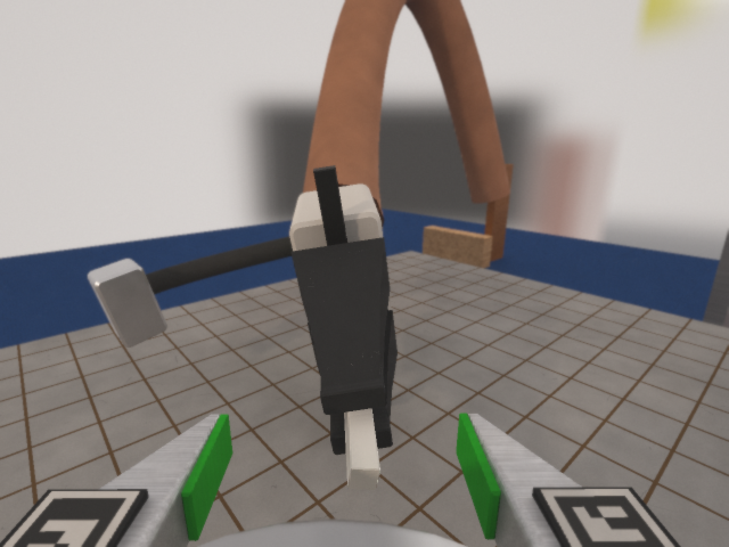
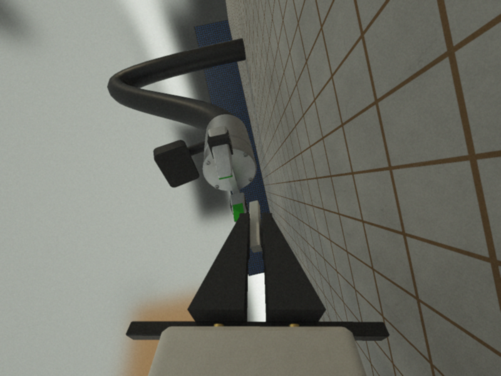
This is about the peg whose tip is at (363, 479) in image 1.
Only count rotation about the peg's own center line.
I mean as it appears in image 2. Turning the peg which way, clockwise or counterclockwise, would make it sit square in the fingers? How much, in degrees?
Clockwise, 16.0 degrees
